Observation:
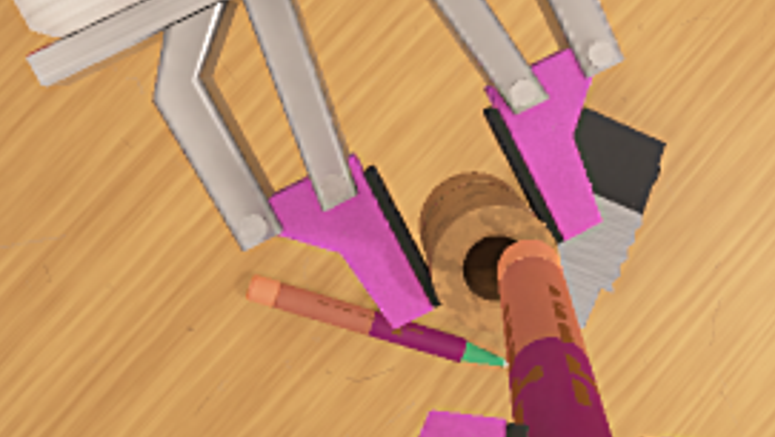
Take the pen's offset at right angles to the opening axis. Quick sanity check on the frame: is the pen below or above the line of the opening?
Above

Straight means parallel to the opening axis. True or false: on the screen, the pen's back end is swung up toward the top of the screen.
False

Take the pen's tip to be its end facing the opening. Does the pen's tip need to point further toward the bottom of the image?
Yes

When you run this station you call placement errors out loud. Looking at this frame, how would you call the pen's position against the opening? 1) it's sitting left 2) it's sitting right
2

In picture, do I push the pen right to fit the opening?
No

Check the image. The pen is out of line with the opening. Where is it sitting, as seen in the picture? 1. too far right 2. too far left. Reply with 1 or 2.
1

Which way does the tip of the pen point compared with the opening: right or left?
Right

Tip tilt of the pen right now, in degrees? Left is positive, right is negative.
-5°

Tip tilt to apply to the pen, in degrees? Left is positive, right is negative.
+5°
